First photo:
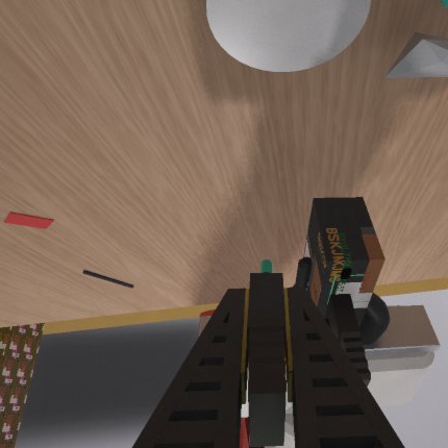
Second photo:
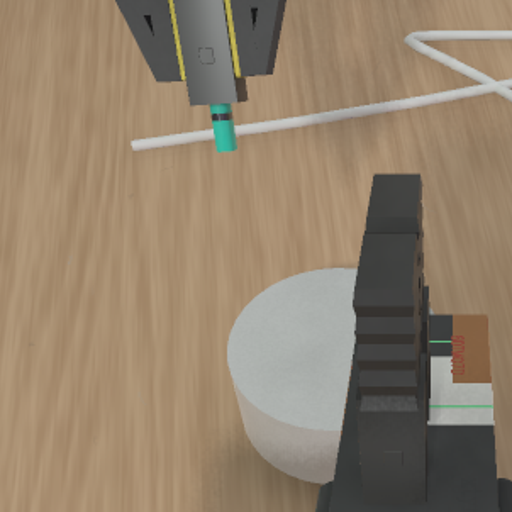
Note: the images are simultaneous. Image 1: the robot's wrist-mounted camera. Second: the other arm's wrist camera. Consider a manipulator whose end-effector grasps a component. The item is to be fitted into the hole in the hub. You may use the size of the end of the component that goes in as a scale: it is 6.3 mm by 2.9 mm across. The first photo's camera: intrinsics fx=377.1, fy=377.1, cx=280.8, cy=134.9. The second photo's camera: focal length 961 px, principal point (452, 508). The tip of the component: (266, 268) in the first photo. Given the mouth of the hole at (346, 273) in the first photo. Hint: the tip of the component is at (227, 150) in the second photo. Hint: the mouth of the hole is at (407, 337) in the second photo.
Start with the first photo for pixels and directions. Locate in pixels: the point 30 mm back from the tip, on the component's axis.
(266, 376)
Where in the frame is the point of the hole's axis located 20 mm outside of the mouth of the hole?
(360, 328)
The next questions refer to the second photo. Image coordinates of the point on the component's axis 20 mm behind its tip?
(207, 21)
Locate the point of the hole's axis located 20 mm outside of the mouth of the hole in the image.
(403, 216)
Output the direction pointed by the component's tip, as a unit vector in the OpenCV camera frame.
[0.06, 0.91, 0.41]
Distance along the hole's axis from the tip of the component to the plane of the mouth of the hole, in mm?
18 mm
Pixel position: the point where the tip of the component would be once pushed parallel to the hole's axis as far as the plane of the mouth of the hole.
(242, 250)
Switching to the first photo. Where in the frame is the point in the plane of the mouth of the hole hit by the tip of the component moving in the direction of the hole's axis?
(262, 215)
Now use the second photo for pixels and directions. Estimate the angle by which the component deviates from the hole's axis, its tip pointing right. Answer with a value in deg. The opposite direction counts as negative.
1
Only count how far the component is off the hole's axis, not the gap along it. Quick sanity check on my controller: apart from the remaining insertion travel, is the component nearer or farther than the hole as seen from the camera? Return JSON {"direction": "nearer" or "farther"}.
{"direction": "farther"}
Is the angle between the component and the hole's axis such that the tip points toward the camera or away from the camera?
toward
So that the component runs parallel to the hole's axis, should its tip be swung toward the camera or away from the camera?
away
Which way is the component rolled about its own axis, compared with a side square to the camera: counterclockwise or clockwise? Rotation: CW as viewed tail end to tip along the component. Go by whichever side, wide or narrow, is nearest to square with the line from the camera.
clockwise
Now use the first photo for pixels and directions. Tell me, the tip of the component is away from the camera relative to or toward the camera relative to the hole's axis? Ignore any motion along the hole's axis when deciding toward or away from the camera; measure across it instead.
toward
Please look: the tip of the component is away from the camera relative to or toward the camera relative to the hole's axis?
toward
